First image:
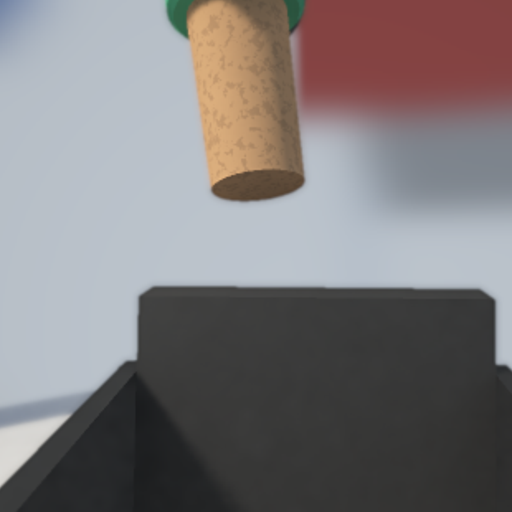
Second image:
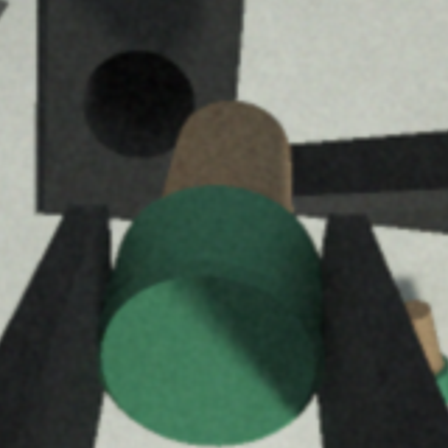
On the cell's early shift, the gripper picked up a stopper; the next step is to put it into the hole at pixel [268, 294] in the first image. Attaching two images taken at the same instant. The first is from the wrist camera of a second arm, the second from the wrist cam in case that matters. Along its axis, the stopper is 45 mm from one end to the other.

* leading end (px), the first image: (258, 186)
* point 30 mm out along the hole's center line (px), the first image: (270, 129)
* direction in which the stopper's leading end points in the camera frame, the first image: [0.13, 0.99, -0.08]
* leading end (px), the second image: (233, 151)
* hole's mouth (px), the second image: (139, 105)
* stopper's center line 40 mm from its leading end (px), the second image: (211, 334)
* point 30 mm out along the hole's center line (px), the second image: (117, 177)
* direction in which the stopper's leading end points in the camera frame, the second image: [0.07, -0.47, 0.88]
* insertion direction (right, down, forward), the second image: [0.02, -0.35, 0.94]
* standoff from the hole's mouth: 0.0156 m
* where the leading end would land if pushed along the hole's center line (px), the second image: (233, 116)
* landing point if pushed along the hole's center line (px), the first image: (257, 285)

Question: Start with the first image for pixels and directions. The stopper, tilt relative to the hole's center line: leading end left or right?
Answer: right

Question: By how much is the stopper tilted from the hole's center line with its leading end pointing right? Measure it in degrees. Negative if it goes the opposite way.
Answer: +8

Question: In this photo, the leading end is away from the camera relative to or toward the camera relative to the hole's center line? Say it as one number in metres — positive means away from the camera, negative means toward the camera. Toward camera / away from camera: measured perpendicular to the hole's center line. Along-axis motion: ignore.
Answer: -0.0138

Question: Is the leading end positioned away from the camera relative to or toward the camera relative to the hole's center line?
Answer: toward

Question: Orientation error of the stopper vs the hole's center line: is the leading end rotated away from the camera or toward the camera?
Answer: toward

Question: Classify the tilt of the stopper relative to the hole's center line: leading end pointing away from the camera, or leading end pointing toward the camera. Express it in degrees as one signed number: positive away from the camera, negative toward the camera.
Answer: -3

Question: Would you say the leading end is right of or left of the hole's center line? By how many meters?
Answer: left, 0.0019 m

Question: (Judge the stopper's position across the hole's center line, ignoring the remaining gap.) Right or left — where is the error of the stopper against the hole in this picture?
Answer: Left
